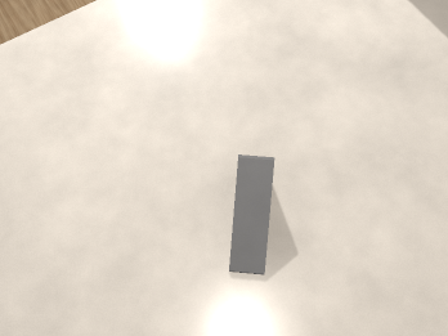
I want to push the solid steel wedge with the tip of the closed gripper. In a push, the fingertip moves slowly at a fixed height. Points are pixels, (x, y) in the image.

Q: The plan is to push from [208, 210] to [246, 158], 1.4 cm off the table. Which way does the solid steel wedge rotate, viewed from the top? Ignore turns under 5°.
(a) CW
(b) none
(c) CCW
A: a
